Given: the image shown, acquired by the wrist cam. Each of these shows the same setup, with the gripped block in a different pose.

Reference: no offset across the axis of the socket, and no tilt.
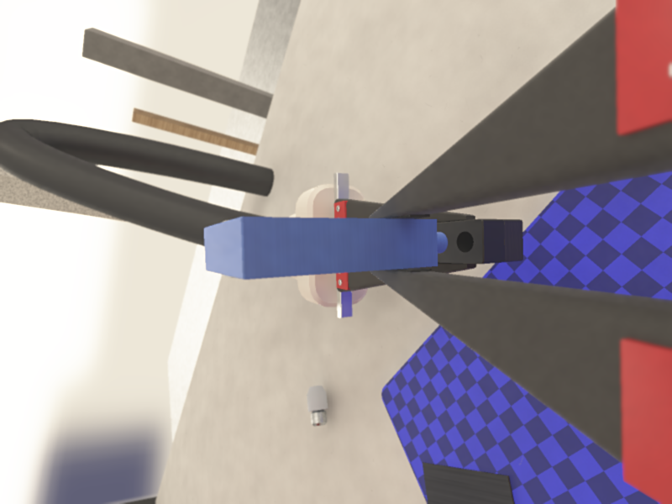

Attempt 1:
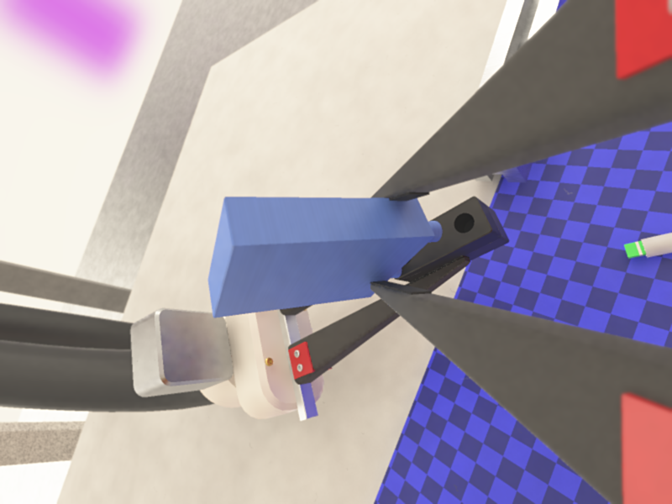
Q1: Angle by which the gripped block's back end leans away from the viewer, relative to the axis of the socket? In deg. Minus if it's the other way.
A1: 19

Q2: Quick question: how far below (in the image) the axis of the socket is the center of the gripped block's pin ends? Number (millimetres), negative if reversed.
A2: 6.8
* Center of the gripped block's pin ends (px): [415, 251]
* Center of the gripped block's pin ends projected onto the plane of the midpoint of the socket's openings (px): [426, 255]
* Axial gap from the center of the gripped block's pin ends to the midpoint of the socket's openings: 9.8 mm

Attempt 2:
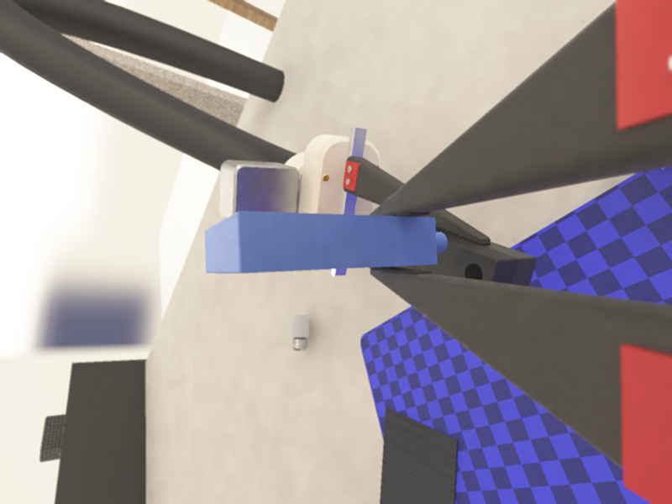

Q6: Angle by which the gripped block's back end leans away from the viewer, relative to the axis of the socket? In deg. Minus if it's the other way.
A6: 1

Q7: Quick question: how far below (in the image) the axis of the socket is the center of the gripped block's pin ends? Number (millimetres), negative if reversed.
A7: -7.2
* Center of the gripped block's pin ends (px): [414, 245]
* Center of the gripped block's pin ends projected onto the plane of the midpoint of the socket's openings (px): [436, 244]
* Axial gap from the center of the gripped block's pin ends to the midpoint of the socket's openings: 12.4 mm

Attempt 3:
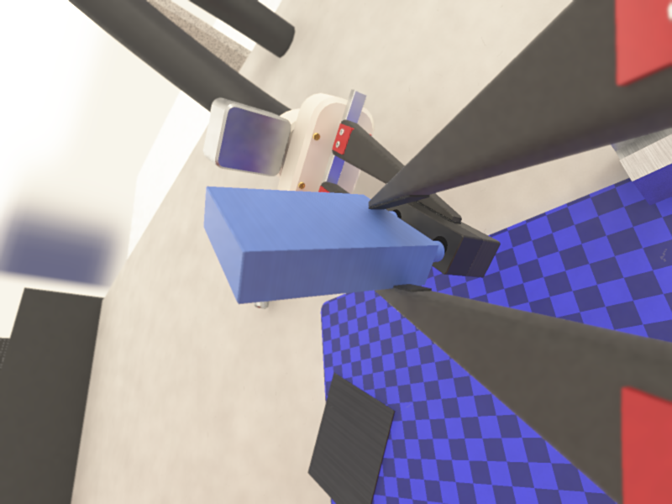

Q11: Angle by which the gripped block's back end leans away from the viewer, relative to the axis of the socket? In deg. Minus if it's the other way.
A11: 3

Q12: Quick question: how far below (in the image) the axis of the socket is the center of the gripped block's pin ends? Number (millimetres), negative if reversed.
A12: 1.4
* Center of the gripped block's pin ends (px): [413, 234]
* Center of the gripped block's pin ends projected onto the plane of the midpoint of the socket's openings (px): [422, 236]
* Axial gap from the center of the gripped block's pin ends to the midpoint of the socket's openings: 5.0 mm

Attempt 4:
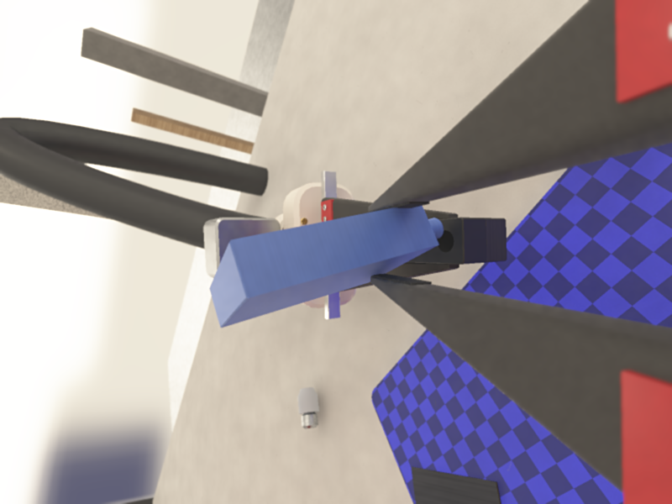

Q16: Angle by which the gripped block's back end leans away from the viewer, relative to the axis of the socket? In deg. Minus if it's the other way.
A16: 0

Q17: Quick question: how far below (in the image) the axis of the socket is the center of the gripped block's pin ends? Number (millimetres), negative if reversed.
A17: -0.2
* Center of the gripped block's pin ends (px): [413, 241]
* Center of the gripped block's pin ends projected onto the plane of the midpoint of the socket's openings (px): [418, 241]
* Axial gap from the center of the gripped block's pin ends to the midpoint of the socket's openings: 2.4 mm

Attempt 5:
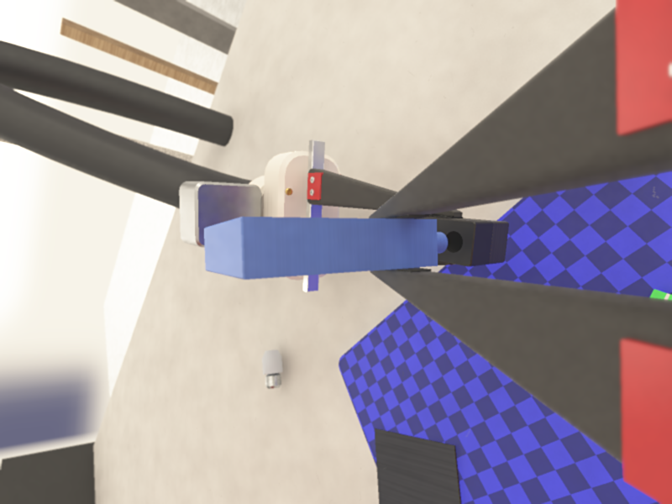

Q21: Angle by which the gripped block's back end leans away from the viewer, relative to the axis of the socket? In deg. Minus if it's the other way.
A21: 7

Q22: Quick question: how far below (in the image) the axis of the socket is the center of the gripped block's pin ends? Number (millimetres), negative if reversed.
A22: 2.2
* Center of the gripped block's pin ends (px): [413, 243]
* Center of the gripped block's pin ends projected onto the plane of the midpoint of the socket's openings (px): [422, 242]
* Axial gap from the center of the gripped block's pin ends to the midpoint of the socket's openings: 5.5 mm

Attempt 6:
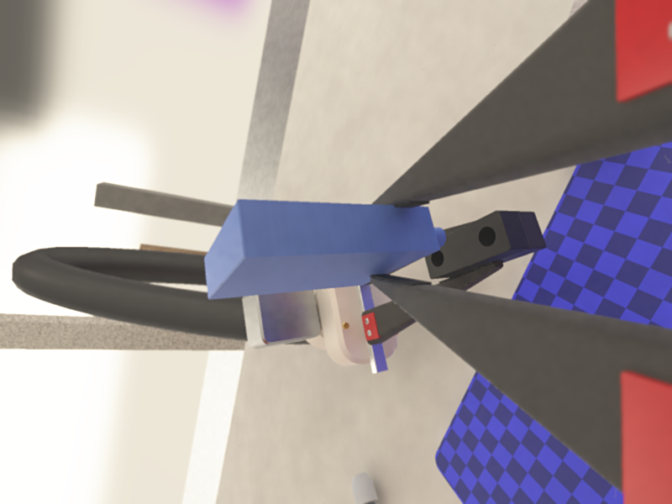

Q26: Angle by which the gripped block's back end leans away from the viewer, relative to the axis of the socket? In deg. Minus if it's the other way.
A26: 0

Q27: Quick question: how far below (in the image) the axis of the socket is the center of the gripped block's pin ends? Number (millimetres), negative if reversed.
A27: 0.0
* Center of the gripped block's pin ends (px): [414, 250]
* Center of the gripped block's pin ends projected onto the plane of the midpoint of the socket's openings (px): [460, 248]
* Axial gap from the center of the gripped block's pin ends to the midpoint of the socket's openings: 26.8 mm
